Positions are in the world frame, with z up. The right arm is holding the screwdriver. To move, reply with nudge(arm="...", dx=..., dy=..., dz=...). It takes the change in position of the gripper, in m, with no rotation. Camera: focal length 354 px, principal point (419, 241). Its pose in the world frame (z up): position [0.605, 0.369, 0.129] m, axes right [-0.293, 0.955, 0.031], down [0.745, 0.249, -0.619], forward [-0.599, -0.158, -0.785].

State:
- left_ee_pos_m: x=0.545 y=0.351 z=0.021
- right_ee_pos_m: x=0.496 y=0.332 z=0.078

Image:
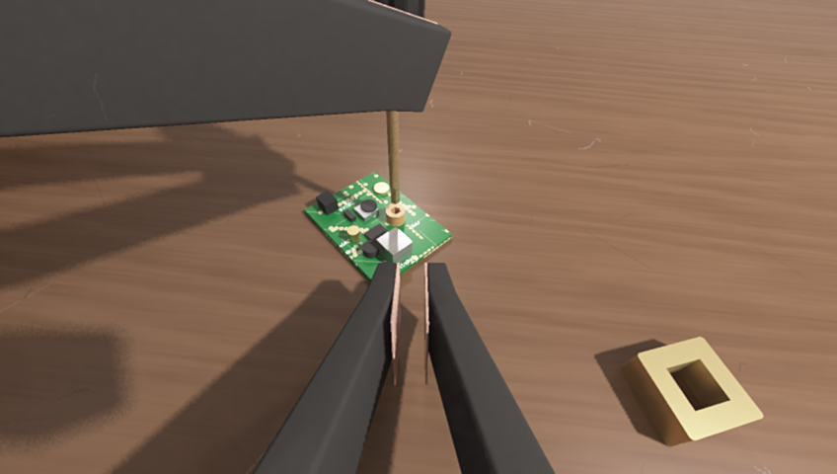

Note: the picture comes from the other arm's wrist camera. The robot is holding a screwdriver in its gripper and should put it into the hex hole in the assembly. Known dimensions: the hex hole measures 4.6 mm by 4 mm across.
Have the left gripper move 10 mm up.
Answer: nudge(arm="left", dx=0.000, dy=0.000, dz=0.010)
